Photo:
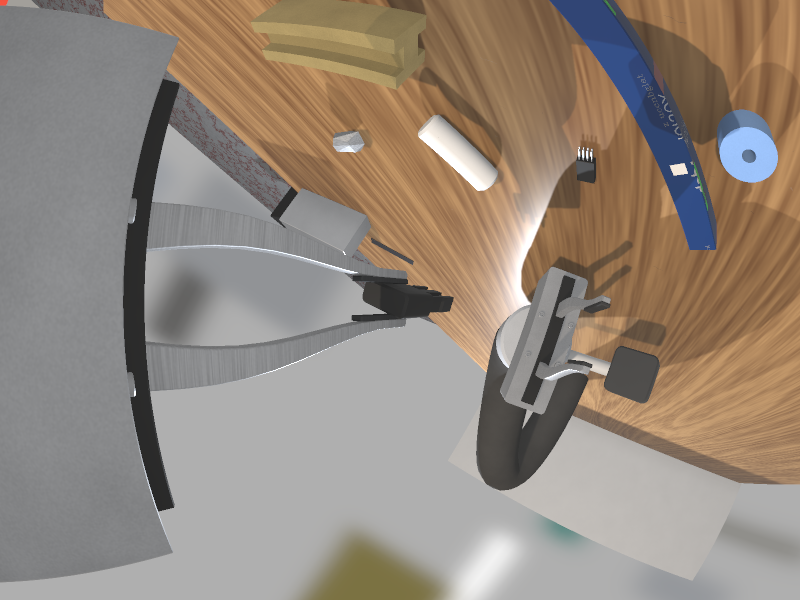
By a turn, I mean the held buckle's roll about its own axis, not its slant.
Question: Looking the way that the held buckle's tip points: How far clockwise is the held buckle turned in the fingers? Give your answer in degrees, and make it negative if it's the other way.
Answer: +18

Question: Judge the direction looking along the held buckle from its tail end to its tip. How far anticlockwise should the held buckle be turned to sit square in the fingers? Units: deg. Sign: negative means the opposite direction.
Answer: +18
